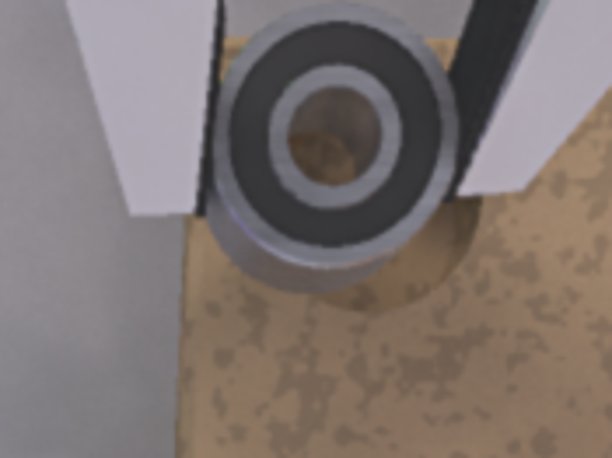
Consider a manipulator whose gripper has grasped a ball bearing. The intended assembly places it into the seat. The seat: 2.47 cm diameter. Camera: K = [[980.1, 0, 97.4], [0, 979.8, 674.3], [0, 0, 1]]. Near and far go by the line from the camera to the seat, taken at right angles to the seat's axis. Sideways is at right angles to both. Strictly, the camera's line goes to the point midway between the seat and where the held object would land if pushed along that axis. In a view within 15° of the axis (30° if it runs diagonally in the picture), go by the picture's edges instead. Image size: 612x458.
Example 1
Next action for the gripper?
Tilt the ball bearing's rear end 3° to the left, pivoting on its leading end. Move the ball bearing 7 mm to the right and 5 mm away from the viewer. Then push it straight in.
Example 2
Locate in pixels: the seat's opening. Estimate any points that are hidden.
x=372, y=201
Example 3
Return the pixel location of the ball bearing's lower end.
x=311, y=176
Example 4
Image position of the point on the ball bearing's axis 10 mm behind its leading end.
x=334, y=137
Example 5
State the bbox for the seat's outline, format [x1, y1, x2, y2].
[265, 87, 482, 311]
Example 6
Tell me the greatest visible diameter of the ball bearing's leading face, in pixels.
240
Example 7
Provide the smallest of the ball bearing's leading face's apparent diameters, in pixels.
224
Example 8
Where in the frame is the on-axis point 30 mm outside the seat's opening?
x=453, y=73
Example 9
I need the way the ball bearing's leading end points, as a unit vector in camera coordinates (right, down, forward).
[0.00, -0.13, 0.99]
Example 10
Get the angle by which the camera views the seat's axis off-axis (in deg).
22
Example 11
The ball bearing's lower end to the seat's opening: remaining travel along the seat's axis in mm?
10 mm
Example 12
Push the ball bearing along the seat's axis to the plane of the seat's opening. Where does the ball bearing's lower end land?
x=298, y=208
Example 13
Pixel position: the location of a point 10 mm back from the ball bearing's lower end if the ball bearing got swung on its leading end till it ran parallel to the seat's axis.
x=329, y=136
